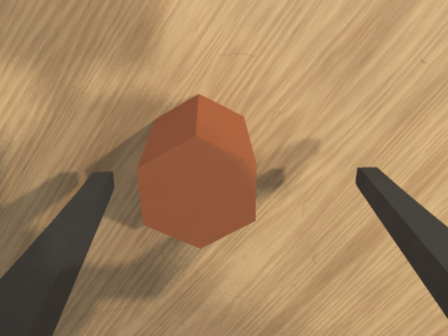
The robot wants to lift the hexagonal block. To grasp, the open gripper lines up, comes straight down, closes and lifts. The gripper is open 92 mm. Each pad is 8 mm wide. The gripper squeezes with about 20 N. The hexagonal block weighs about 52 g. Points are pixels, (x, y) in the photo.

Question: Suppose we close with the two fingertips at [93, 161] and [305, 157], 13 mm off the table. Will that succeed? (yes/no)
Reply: yes
